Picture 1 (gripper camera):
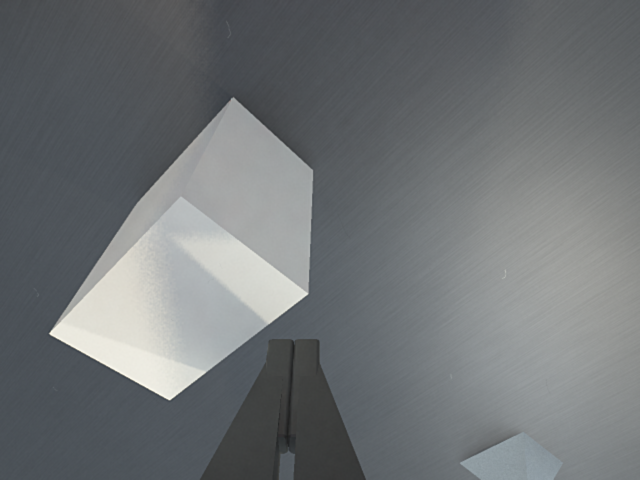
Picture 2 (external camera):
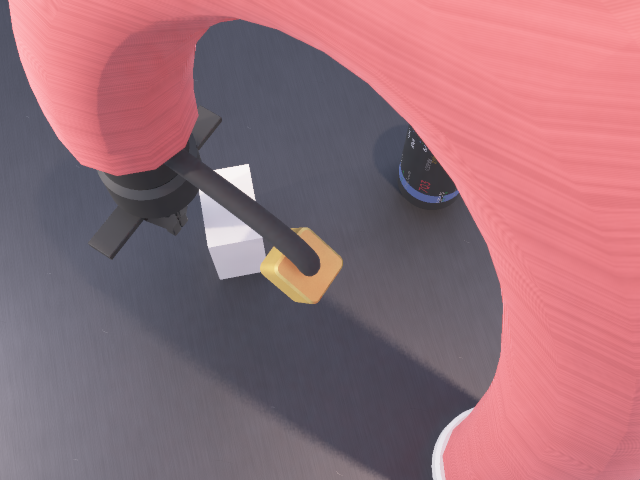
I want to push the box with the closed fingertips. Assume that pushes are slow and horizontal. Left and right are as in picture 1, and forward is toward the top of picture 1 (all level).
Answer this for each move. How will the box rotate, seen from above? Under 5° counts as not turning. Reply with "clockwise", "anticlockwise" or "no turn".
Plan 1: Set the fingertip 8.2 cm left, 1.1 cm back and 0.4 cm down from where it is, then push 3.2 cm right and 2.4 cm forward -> no turn
